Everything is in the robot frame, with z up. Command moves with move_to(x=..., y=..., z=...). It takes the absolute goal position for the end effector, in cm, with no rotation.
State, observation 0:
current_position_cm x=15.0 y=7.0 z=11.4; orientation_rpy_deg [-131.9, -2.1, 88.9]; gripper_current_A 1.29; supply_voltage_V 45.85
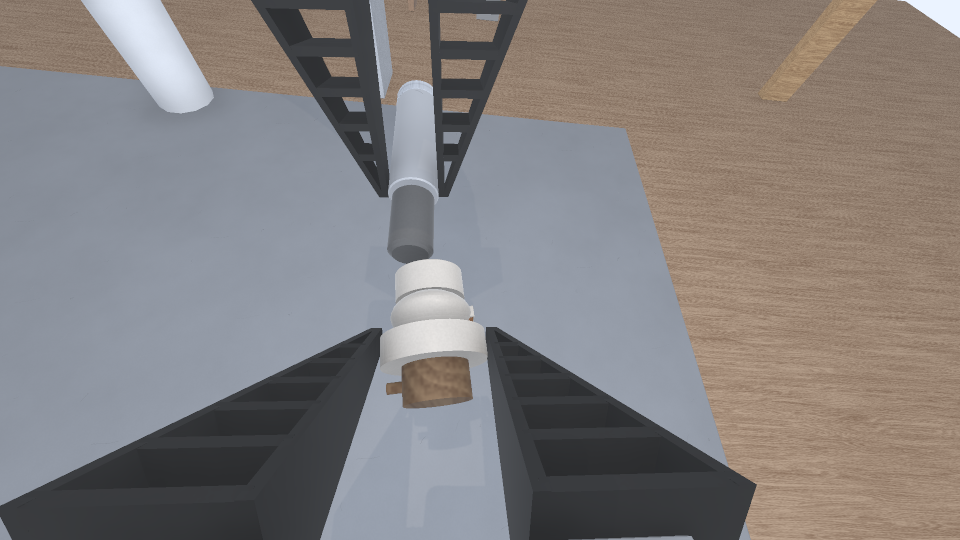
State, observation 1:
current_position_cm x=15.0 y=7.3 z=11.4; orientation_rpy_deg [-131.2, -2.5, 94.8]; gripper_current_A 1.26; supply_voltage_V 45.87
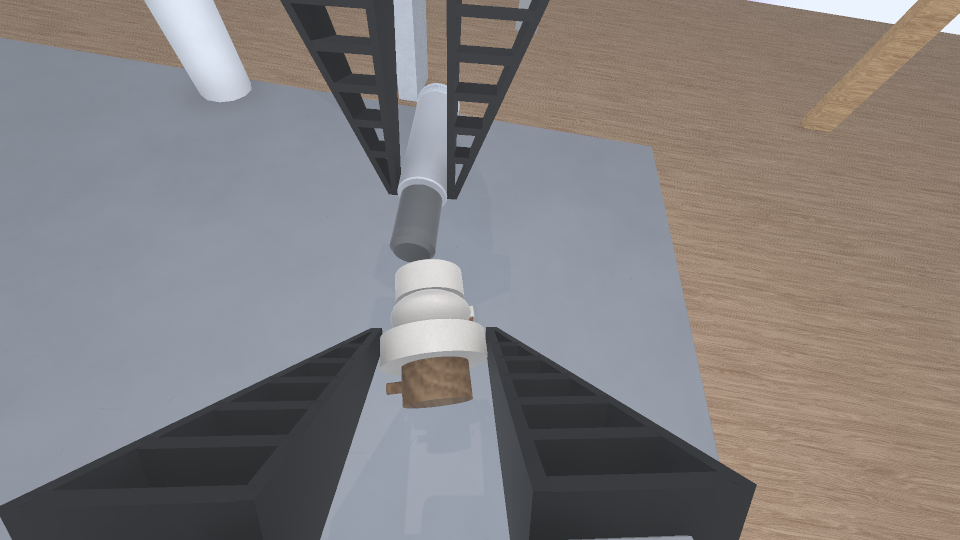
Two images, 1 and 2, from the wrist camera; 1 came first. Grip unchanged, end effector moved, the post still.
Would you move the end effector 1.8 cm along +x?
move_to(x=16.8, y=7.3, z=11.4)
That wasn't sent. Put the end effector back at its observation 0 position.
move_to(x=15.0, y=7.0, z=11.4)
